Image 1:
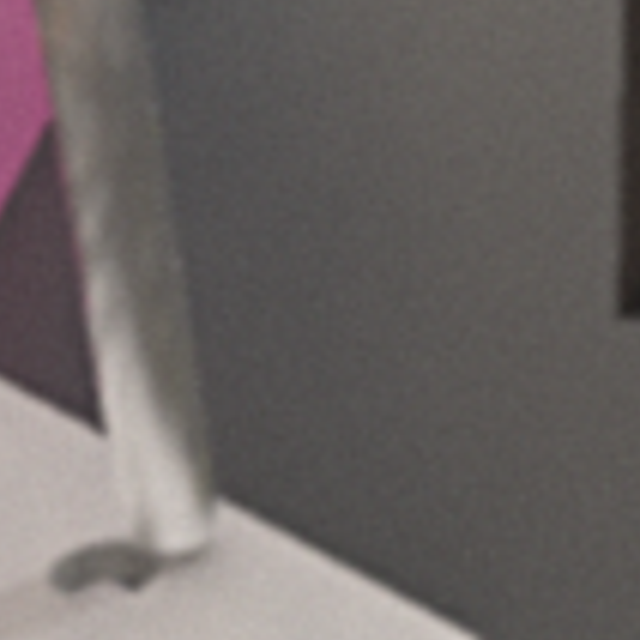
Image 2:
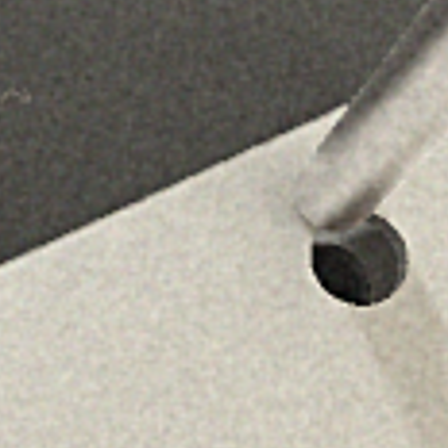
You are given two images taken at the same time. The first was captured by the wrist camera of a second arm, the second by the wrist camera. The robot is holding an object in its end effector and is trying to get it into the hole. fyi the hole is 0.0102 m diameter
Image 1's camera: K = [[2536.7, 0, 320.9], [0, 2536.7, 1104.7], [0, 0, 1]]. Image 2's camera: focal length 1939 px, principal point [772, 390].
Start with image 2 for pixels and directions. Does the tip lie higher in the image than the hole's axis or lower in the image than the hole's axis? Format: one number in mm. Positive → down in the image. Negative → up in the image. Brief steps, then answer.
Tip at [334, 192], hole at [359, 257]
Gap along the axis ≈ 1.2 mm
Pushed straight in, it lands at [332, 195]
Its miss has a component of 59.7 px up in the image
Scale that way ≈ 9.45 px/mm
Offset = 59.7 / 9.45 = 6.3 mm
Answer: -6.3

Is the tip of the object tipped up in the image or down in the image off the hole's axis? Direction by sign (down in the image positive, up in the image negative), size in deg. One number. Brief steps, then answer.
Tip at [334, 192]
30 mm back along its center line: [398, 119]
If it were straight, that would be at [410, 115]
The difference has a component of 5.7 px down in the image
At about 10.92 px/mm, that's 5.7 / 10.92 = 0.5 mm
Its rear end leans asin(0.5 / 30) = 1° that way, so its tip points up in the image
Answer: -1

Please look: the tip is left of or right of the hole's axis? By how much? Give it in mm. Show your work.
Tip at [334, 192], hole at [359, 257]
Gap along the axis ≈ 1.2 mm
Pushed straight in, it lands at [332, 195]
Its miss has a component of 29.7 px left
Scale that way ≈ 9.78 px/mm
Offset = 29.7 / 9.78 = 3.0 mm
Answer: left, 3.0 mm

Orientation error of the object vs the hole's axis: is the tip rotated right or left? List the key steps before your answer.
Tip at [334, 192]
30 mm back along its center line: [398, 119]
If it were straight, that would be at [410, 115]
The difference has a component of 12.6 px left
At about 11.29 px/mm, that's 12.6 / 11.29 = 1.1 mm
Its rear end leans asin(1.1 / 30) = 2° that way, so its tip points right
Answer: right
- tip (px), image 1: [173, 531]
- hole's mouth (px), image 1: [106, 569]
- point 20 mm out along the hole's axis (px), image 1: [69, 352]
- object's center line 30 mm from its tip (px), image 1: [117, 190]
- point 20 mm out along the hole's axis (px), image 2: [410, 215]
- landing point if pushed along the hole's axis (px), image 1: [175, 542]
